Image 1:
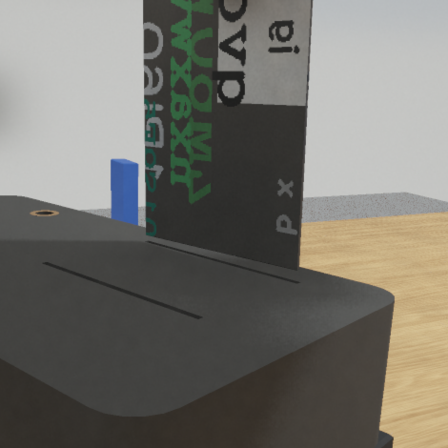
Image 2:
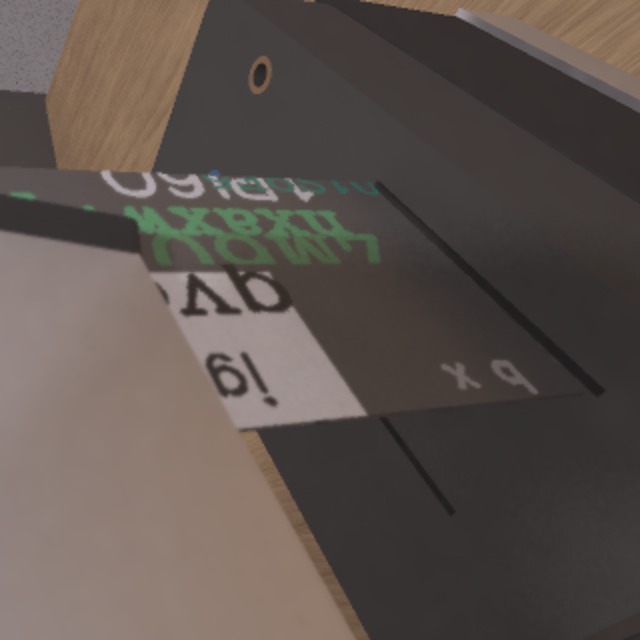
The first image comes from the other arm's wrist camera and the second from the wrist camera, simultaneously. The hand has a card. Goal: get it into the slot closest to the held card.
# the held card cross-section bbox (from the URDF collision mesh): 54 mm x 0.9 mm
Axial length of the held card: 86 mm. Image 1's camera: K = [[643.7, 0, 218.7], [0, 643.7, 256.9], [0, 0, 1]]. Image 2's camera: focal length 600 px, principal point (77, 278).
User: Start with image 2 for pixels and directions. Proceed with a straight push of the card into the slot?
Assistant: Yes. It's lined up and straight, so push it straight in.

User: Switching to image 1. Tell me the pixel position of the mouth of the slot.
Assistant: (215, 260)

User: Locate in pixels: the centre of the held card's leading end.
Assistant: (215, 251)

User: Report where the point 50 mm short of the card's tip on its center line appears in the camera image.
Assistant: (218, 58)

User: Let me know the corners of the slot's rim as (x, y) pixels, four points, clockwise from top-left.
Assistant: (145, 241), (149, 241), (298, 281), (294, 283)

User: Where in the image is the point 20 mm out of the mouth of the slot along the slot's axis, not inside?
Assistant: (218, 187)

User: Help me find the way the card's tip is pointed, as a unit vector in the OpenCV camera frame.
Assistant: [-0.02, 0.97, 0.26]

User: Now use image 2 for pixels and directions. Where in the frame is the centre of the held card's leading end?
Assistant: (457, 270)

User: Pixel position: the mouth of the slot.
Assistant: (468, 269)

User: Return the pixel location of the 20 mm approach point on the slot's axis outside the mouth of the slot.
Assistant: (380, 271)

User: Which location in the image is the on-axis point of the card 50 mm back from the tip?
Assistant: (205, 273)

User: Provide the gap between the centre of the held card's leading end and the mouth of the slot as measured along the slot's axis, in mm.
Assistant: 2.5 mm

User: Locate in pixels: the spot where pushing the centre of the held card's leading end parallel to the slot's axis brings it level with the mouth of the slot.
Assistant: (467, 270)

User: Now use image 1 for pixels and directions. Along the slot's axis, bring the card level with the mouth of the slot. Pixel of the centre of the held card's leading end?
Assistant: (214, 260)
